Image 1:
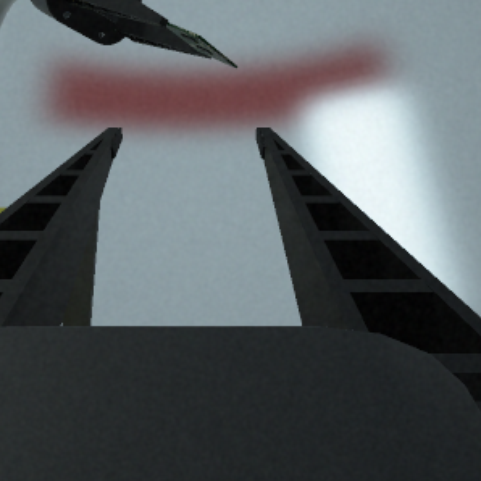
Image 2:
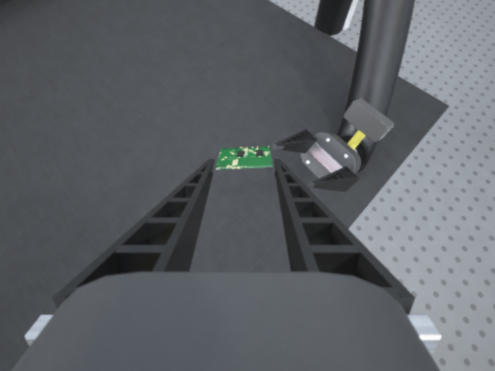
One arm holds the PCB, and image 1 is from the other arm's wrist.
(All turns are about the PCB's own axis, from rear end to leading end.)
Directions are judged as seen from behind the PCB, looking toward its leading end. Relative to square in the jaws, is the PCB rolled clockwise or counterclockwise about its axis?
Counterclockwise
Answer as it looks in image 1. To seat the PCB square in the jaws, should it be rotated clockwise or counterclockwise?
Counterclockwise
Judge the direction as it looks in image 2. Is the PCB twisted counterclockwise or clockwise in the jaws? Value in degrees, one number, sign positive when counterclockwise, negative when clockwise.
3
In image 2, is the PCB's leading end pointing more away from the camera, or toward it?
Away
